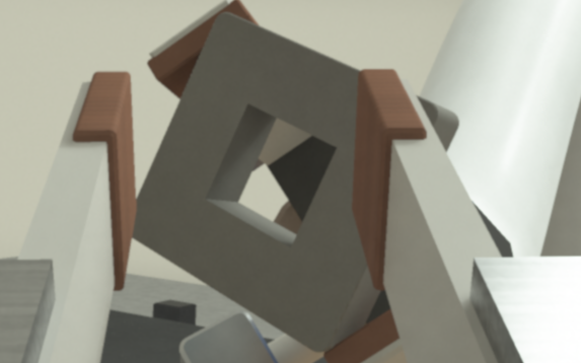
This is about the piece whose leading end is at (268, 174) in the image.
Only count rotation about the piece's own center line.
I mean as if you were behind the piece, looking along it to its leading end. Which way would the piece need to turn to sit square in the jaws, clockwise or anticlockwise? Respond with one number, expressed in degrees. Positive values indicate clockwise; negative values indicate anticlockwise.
-28
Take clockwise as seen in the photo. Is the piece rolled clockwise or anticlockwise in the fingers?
Anticlockwise
